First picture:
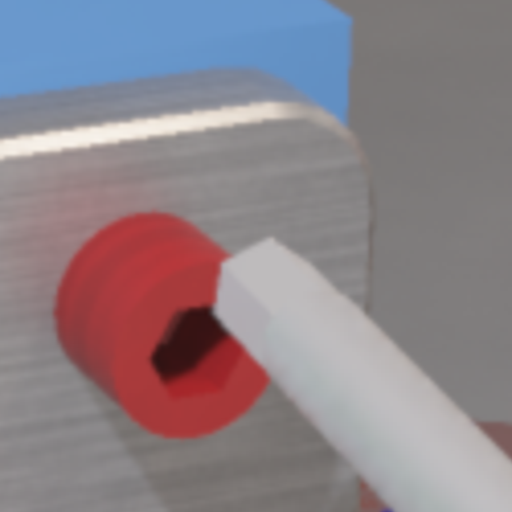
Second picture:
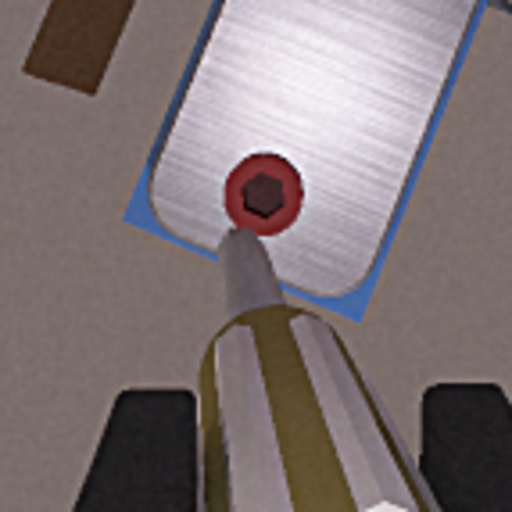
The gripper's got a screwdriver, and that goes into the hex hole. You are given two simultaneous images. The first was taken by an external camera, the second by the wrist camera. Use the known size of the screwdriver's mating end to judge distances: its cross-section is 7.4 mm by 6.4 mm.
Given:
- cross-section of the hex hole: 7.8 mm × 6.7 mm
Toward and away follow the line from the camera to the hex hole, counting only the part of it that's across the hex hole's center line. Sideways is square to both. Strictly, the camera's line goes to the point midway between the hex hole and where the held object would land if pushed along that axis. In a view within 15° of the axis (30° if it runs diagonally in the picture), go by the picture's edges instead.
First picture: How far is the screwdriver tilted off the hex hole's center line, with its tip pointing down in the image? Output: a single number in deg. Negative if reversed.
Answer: -4

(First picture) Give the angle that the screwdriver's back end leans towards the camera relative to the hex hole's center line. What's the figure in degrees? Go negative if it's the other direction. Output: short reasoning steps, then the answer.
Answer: If it were straight, the screwdriver would be seen about 35° from end-on
It's seen about 31° from end-on
Its back end leans 35 - 31 = 4° closer to the camera, so its tip points farther from the camera
So: 4

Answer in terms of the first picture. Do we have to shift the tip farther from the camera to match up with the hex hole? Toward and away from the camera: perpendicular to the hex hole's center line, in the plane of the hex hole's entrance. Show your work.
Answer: Tip at (259, 286), hex hole at (198, 351)
Gap along the axis ≈ 8.1 mm
Pushed straight in, it lands at (206, 242)
Its miss has a component of 62.5 px closer to the camera
Scale that way ≈ 11.82 px/mm
Offset = 62.5 / 11.82 = 5.3 mm
So: yes

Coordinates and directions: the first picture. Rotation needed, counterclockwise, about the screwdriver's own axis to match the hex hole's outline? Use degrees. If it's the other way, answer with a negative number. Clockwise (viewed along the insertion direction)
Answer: -23

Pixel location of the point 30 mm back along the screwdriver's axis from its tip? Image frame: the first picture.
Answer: (432, 466)

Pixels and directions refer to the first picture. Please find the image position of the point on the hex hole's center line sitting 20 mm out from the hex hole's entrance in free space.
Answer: (331, 465)

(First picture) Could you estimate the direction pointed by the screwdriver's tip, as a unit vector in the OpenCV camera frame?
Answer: [-0.35, -0.25, 0.90]

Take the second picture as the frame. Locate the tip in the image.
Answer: (240, 247)

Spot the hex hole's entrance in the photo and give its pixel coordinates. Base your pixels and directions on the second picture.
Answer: (263, 195)

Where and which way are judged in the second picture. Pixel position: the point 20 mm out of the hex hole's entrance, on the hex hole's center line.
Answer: (259, 206)

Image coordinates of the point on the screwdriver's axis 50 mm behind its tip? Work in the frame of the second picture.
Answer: (258, 314)

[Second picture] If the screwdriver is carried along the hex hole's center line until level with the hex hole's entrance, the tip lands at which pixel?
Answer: (242, 241)

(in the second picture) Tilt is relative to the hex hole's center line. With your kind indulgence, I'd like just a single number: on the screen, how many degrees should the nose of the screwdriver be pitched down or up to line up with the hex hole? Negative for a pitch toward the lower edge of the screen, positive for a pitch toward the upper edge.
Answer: -3°

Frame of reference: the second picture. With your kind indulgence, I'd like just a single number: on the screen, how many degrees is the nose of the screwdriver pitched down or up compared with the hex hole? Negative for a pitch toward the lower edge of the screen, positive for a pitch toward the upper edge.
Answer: +3°

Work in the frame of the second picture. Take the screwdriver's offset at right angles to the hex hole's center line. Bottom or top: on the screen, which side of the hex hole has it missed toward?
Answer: bottom

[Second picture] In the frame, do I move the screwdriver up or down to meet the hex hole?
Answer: up
